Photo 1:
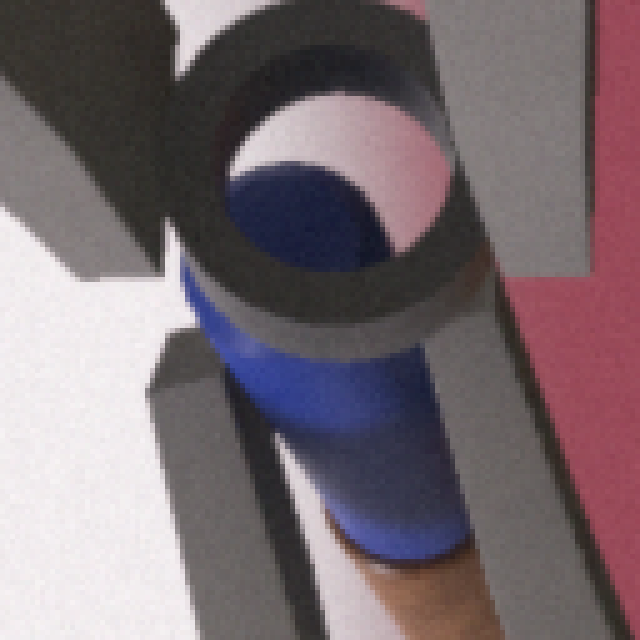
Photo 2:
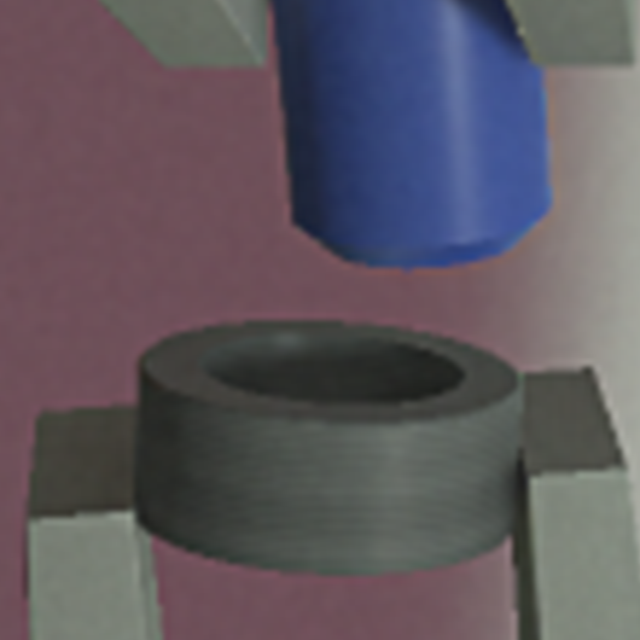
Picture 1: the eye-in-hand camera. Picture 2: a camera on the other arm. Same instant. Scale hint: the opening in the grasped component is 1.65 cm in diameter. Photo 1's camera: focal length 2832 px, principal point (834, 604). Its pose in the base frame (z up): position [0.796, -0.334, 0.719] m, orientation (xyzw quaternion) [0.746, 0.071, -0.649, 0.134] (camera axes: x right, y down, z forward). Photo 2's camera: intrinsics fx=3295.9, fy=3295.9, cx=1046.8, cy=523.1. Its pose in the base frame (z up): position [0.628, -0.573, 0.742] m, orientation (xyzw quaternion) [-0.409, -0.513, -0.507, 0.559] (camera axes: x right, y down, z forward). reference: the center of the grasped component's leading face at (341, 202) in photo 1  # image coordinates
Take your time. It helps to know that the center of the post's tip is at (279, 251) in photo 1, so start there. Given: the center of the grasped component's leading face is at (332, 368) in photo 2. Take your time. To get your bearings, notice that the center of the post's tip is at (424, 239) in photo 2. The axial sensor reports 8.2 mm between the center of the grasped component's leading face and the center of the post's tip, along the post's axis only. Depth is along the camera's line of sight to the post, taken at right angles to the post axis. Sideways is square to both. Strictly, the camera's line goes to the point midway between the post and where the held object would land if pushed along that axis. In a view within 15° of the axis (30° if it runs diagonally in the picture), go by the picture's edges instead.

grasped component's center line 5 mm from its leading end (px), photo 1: (337, 179)
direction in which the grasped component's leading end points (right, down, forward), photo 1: [-0.11, 0.18, 0.98]
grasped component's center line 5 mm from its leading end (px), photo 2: (329, 443)
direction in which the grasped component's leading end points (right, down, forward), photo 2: [0.11, -0.95, -0.30]
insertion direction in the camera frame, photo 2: [0.00, -0.92, -0.38]
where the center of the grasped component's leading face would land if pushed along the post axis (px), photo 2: (321, 243)
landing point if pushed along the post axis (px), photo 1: (361, 243)

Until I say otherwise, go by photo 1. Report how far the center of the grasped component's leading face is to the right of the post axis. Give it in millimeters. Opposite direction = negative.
6

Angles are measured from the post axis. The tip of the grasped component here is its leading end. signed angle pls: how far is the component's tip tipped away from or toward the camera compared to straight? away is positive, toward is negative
+7°

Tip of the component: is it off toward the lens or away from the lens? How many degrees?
Away from the lens, 7°

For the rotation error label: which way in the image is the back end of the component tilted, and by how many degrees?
Right, 5°

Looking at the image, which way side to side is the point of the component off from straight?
Left

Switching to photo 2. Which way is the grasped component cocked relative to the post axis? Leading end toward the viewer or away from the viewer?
away

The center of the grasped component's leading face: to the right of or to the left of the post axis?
left

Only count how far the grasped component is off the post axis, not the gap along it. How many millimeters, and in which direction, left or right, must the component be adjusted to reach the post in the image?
6 mm, right
